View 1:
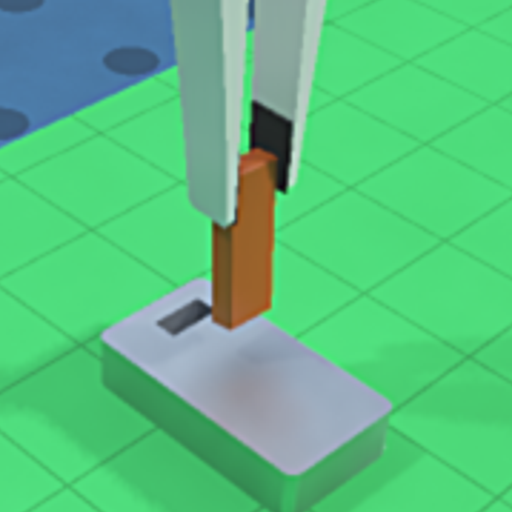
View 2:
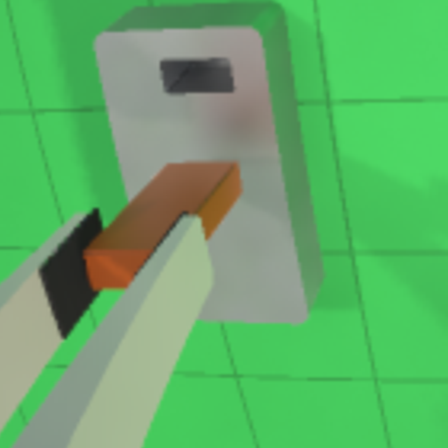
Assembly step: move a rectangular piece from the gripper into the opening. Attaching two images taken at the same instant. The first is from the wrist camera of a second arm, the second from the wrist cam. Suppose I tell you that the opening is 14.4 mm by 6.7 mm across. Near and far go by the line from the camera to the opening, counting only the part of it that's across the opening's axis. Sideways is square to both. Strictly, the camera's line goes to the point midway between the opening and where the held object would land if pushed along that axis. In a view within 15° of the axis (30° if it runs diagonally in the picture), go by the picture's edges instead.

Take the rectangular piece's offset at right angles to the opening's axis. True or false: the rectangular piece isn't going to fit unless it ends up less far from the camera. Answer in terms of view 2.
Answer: True
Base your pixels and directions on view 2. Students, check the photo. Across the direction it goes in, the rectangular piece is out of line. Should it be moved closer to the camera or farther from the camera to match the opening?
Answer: Closer
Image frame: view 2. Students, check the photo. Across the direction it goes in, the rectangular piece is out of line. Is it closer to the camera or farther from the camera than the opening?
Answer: Farther
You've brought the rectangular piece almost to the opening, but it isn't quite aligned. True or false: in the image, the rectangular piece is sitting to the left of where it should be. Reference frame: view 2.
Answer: False
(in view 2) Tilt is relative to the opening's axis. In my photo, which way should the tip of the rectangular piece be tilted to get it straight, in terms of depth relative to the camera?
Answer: Toward the camera
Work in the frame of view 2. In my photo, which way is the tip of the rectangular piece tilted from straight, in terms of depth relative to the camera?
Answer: Away from the camera
